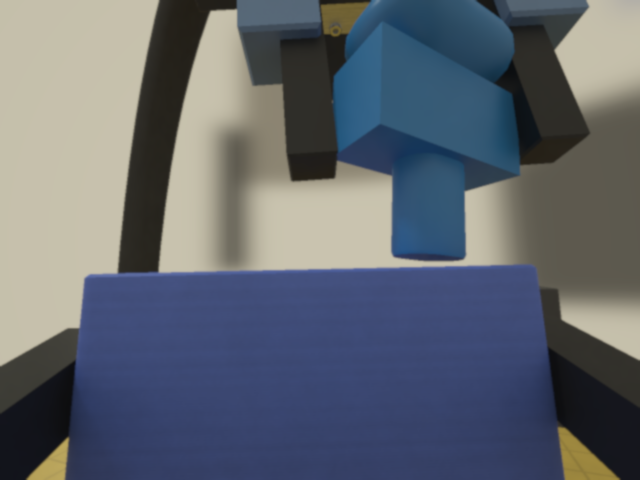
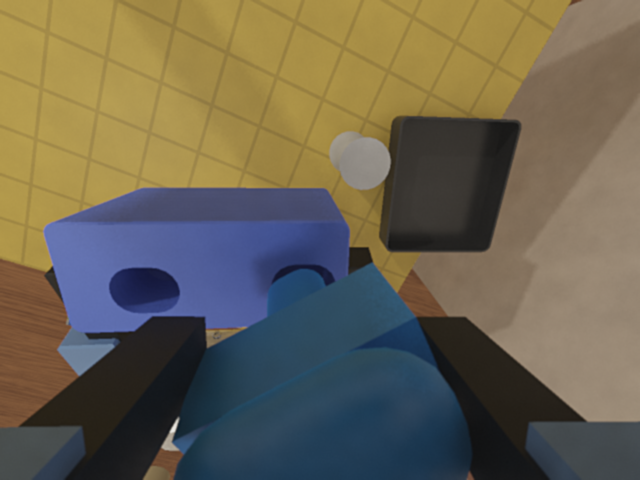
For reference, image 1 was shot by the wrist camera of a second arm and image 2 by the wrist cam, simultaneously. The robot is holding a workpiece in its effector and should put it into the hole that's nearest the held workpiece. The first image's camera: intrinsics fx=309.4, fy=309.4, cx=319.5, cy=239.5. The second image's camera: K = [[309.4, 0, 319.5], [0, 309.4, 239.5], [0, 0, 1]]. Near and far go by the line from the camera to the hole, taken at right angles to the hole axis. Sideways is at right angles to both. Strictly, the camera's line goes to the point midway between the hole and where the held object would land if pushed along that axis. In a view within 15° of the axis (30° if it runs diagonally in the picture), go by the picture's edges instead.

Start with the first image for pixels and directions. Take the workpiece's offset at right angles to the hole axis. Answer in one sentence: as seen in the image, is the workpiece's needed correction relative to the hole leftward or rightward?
Its needed correction is rightward.
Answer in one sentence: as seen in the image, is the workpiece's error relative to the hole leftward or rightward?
Its error is leftward.
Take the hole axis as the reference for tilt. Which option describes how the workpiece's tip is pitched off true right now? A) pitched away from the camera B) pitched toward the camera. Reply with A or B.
B
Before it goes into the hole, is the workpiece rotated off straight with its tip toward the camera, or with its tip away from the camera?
It's rotated with its tip toward the camera.
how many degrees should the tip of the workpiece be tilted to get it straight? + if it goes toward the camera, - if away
-2°
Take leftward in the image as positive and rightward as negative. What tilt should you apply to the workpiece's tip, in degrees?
-4°
